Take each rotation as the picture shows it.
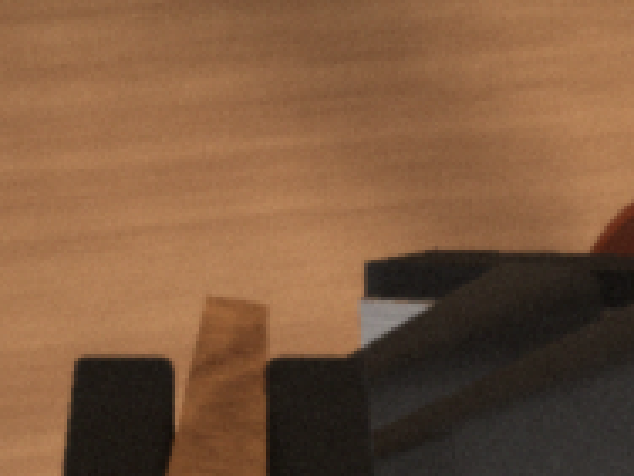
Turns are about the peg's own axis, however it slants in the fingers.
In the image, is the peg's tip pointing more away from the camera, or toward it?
Away
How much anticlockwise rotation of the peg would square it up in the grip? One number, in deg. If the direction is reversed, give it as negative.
8
